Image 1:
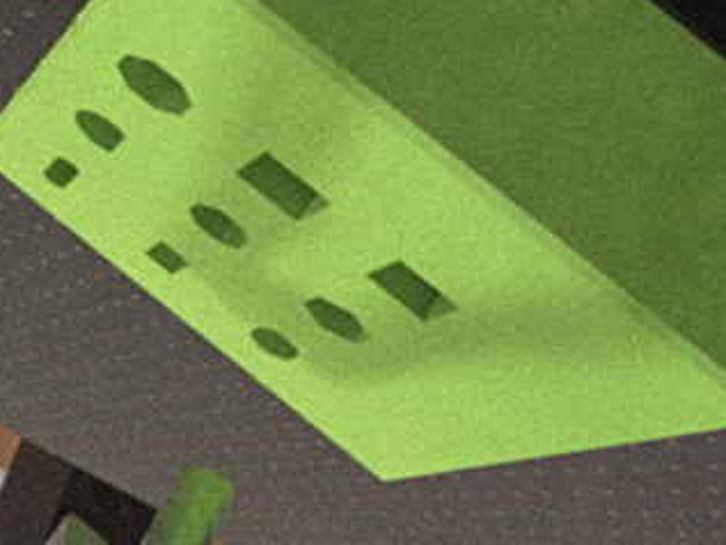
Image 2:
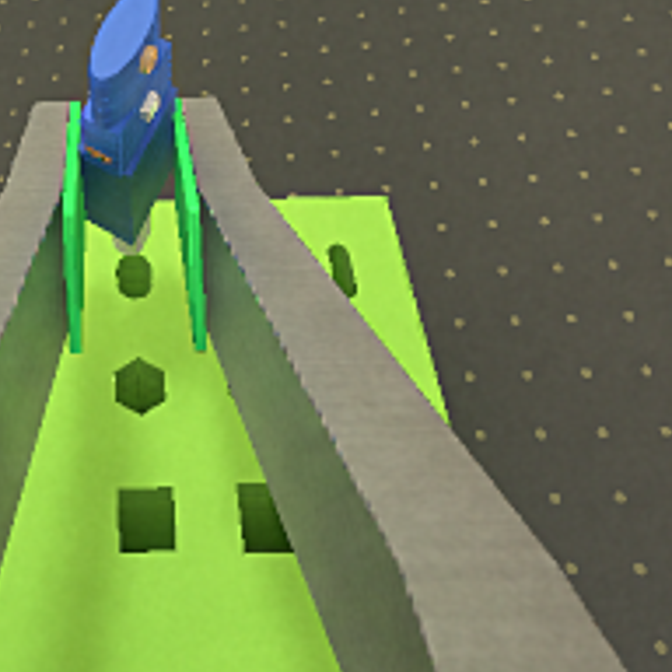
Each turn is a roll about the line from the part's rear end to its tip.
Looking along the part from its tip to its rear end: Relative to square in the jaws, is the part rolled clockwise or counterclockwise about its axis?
counterclockwise
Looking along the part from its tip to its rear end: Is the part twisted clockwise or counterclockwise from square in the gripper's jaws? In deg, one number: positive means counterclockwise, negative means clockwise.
30.2
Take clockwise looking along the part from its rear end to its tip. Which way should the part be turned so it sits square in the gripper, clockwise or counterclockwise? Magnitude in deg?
30.2 degrees counterclockwise
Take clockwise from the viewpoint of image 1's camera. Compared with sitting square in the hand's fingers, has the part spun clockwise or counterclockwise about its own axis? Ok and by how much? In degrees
30.2 degrees clockwise
